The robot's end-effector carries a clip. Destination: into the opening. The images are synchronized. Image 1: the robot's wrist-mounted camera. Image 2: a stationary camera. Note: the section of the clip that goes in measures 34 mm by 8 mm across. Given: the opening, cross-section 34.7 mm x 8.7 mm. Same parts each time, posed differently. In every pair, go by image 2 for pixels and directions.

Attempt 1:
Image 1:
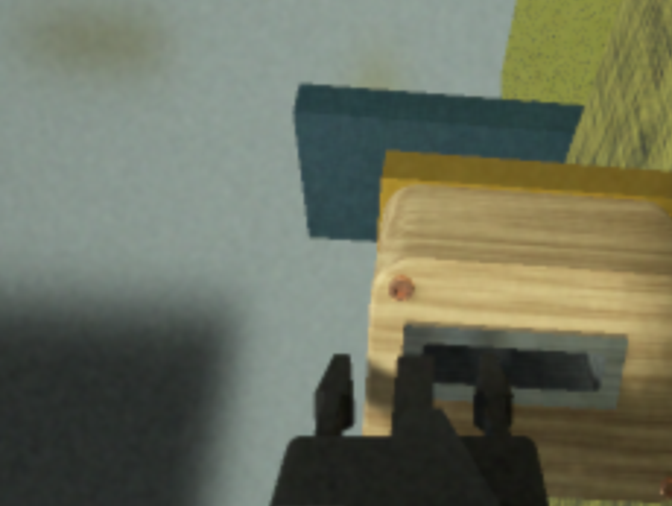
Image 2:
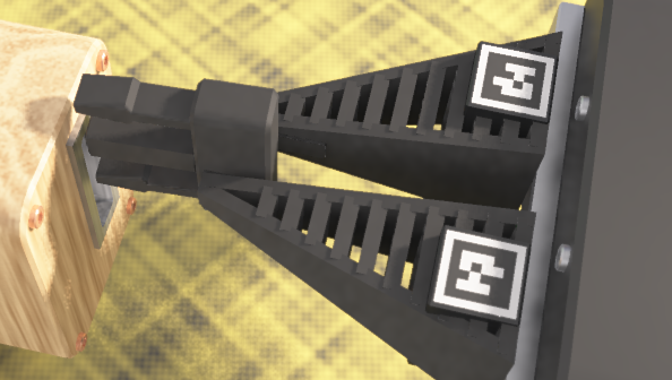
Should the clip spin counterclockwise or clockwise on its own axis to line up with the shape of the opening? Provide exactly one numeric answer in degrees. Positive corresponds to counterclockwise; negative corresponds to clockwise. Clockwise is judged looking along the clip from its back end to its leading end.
-4
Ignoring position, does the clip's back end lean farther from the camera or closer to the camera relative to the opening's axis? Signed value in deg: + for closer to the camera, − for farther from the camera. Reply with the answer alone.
-2
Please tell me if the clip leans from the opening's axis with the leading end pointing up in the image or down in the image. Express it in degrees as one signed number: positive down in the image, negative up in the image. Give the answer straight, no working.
3
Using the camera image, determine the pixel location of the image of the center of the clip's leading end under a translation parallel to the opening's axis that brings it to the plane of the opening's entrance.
[84, 129]

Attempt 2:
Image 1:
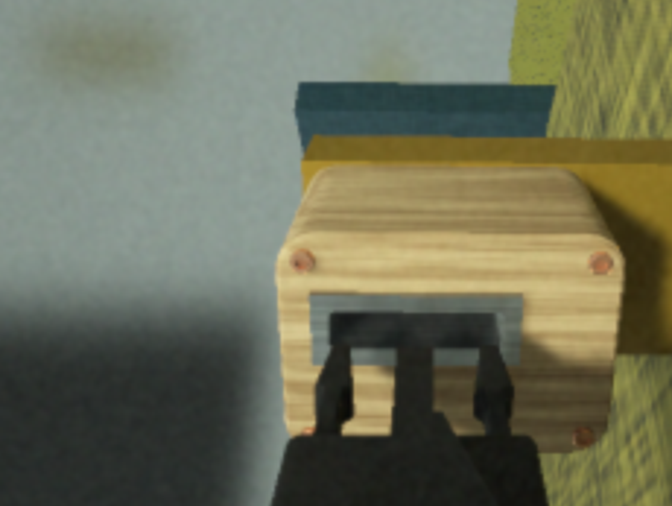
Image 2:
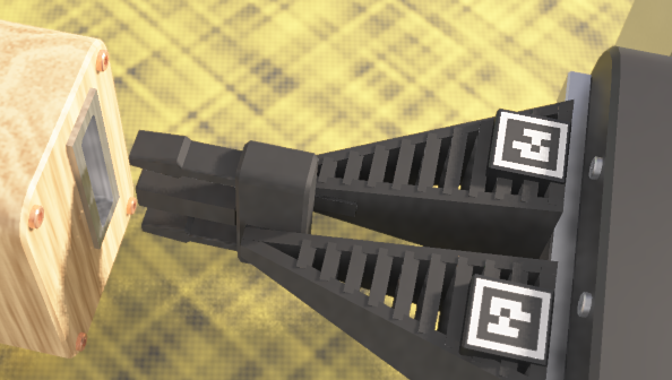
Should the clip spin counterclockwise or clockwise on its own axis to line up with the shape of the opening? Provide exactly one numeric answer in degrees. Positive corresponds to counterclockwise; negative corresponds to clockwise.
0
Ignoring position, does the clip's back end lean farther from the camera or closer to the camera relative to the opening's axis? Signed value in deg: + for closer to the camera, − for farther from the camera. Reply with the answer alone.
0
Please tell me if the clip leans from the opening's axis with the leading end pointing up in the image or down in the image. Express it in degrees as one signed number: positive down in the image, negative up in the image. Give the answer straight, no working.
0
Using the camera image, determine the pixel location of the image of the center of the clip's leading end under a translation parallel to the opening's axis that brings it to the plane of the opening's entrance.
[98, 174]

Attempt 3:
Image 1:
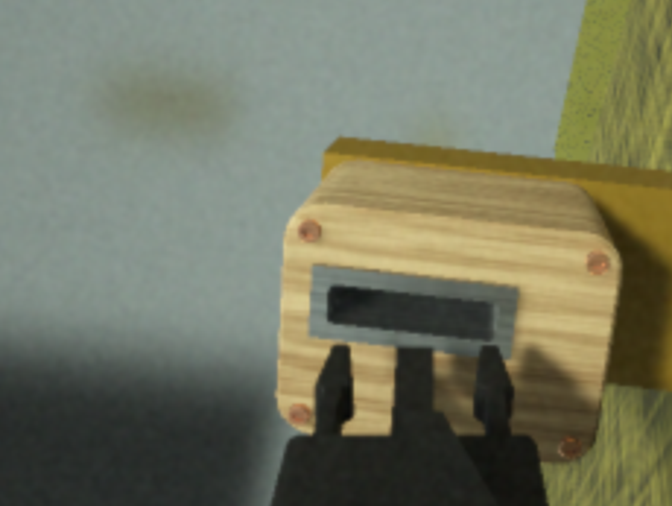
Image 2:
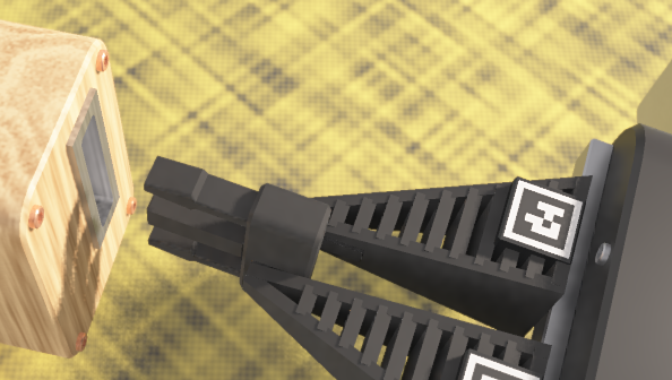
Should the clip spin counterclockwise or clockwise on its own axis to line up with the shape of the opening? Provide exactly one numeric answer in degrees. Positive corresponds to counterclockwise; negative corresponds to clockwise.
-4
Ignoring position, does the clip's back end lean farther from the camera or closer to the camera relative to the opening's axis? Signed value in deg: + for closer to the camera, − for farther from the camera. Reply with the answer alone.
-1
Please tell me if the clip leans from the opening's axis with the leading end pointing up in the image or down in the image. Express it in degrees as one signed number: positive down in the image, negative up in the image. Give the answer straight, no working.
-8
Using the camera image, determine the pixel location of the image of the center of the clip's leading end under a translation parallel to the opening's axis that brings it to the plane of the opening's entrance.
[95, 190]

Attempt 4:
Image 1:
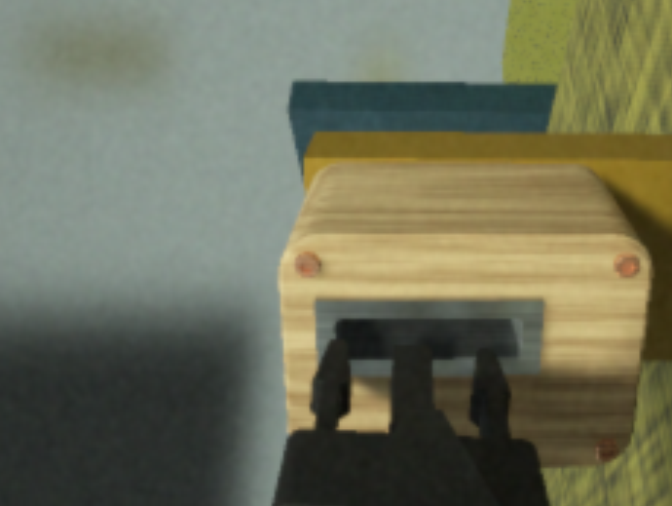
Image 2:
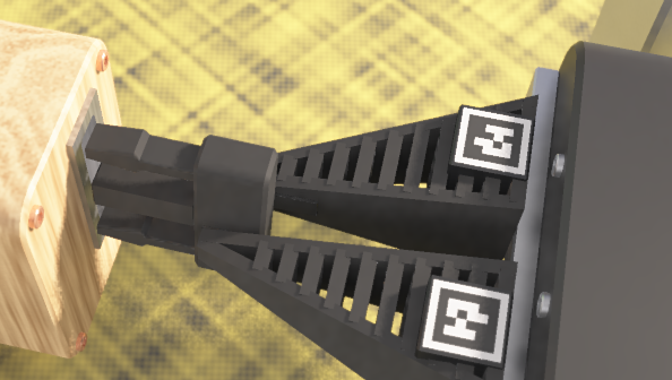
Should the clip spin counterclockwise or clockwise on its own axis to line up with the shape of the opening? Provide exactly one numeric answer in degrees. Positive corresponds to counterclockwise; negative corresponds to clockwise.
5
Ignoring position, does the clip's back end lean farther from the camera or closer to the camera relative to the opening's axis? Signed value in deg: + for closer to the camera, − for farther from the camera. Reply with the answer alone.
-1
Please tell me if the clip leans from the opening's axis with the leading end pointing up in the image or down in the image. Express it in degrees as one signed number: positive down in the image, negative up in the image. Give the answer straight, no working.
-1
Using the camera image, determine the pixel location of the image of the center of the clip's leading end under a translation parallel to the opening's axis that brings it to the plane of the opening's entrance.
[90, 179]

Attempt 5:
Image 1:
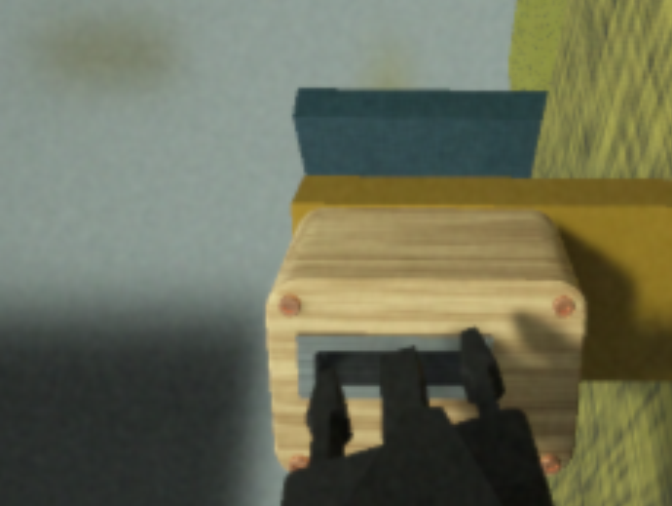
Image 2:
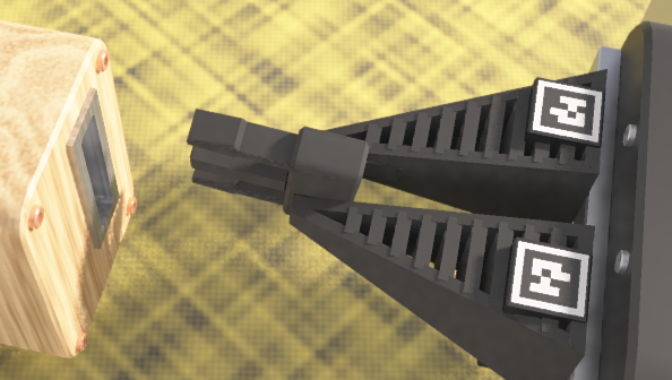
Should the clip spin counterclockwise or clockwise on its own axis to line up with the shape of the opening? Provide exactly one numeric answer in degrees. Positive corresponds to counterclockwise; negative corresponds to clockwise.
-15
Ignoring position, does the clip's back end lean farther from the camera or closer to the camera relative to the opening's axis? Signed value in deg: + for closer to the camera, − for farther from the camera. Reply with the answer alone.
-4
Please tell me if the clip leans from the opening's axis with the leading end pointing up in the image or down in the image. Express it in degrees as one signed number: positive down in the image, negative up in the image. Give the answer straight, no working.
-3
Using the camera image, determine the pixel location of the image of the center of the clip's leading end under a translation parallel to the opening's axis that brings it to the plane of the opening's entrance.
[118, 132]

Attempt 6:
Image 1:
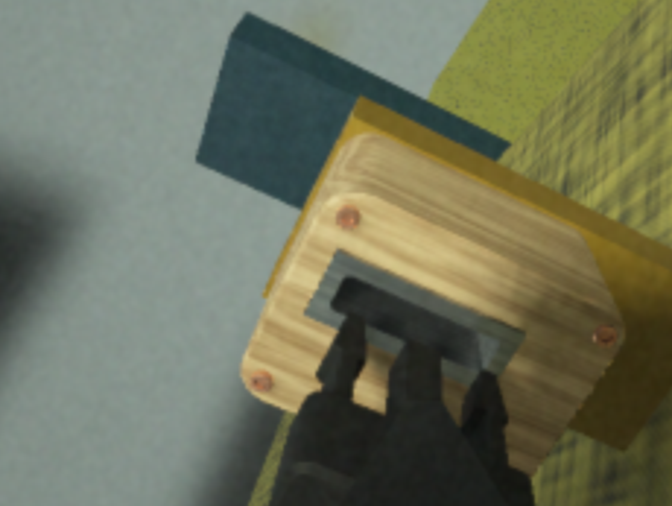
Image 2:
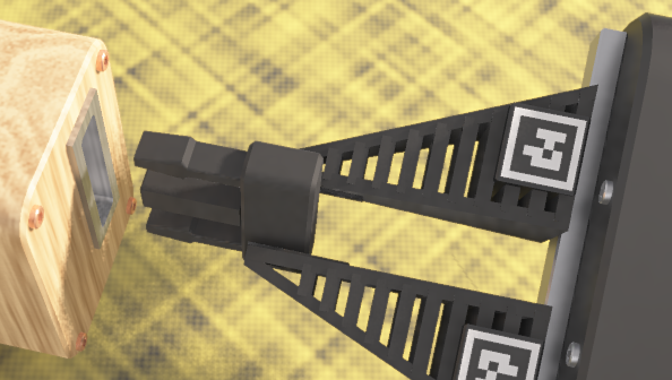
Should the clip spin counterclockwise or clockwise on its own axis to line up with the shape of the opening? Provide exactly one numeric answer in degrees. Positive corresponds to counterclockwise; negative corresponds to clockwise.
0
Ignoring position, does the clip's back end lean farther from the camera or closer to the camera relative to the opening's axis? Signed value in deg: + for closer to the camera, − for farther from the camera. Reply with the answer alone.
0
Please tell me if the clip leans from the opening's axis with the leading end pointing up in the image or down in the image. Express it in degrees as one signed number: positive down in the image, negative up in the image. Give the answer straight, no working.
0
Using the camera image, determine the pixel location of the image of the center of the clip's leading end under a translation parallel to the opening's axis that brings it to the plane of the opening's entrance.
[98, 174]
